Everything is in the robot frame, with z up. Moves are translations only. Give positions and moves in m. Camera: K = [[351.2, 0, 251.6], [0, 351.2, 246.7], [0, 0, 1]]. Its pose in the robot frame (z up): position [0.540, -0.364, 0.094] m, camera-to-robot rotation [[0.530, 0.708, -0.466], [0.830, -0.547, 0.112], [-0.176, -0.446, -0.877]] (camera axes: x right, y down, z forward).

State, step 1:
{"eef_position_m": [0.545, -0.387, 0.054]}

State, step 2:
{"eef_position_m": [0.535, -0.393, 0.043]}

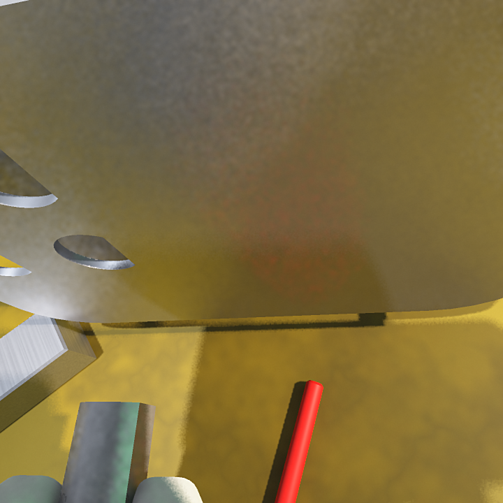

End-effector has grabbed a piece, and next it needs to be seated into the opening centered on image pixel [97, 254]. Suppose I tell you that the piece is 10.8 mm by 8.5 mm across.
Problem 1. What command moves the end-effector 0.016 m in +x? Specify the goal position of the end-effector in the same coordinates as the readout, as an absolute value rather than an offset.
[0.551, -0.393, 0.043]
